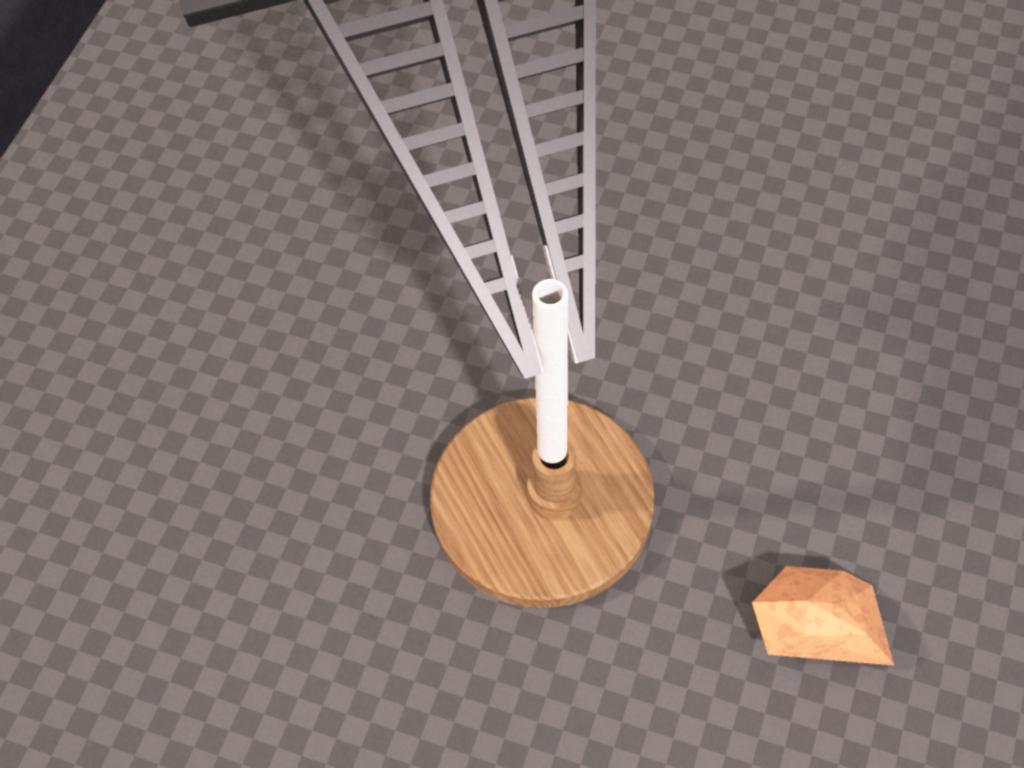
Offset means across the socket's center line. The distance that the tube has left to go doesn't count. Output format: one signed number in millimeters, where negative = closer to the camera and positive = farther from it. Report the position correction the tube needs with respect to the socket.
3

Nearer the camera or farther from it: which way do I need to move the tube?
Farther from it.
